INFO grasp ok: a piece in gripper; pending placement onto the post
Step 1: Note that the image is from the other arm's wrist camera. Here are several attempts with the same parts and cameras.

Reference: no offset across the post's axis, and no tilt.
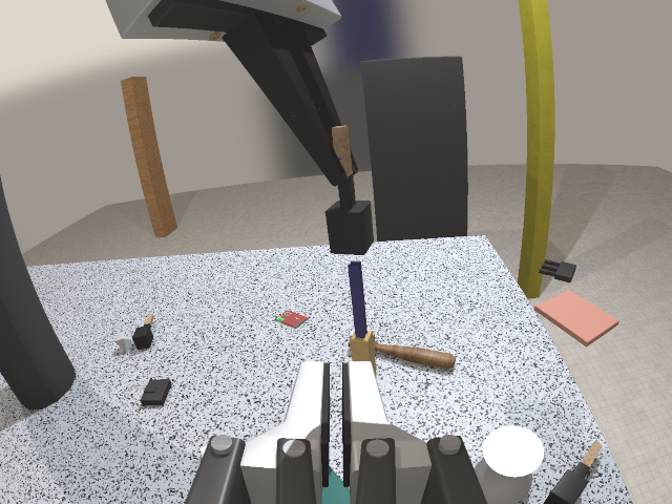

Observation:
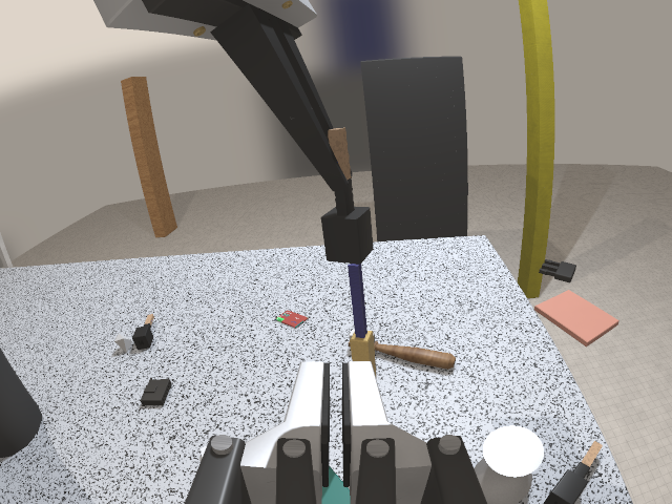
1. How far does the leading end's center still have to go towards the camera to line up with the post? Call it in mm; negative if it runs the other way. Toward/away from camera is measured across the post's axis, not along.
-8

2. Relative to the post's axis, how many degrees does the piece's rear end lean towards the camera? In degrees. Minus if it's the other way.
-1

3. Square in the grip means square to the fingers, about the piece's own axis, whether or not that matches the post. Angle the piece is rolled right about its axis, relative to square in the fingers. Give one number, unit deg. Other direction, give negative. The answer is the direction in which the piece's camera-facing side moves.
-15

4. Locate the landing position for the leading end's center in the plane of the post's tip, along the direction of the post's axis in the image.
[352, 271]

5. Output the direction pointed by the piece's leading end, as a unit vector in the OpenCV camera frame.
[0.11, 0.91, 0.39]
